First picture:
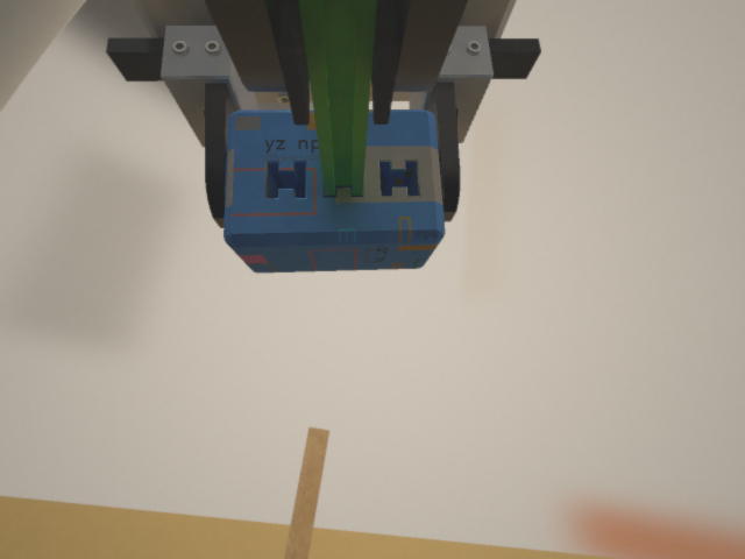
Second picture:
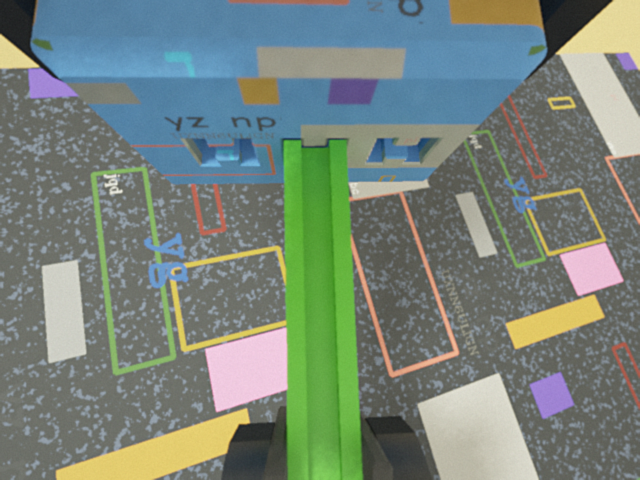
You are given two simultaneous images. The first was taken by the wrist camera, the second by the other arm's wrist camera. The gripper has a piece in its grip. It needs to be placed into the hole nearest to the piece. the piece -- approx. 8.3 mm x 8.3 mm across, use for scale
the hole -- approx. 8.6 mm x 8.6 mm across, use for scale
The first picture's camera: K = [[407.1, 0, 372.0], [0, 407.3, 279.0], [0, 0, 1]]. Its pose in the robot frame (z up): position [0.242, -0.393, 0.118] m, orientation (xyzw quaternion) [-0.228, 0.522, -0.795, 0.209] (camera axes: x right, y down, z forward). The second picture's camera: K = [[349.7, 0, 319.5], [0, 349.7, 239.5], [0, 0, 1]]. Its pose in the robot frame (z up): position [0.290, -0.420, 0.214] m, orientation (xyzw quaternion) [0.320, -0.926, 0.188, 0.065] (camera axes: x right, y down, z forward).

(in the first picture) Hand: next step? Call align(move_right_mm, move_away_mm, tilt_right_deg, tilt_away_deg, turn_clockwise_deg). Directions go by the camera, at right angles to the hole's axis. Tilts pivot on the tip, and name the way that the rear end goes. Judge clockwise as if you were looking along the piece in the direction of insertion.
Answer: align(0.0, -0.1, 0, 0, 0)
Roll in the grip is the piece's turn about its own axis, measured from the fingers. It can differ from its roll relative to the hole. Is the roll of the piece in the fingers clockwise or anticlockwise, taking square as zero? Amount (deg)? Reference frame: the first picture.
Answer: 0°
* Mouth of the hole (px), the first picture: (343, 178)
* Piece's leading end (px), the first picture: (343, 177)
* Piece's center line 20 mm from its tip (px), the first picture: (341, 125)
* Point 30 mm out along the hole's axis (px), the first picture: (340, 88)
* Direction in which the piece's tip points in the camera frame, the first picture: [-0.06, 0.22, 0.97]
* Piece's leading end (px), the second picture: (314, 153)
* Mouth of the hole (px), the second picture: (313, 153)
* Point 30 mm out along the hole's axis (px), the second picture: (320, 370)
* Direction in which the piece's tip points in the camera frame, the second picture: [-0.03, -0.98, 0.18]
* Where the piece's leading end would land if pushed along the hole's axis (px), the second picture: (314, 152)
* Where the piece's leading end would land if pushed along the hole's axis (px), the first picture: (343, 178)
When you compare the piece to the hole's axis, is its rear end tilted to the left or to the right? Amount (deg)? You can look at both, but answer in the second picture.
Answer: 0°
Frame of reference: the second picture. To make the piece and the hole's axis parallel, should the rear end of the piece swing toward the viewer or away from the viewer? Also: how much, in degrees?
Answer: 0°
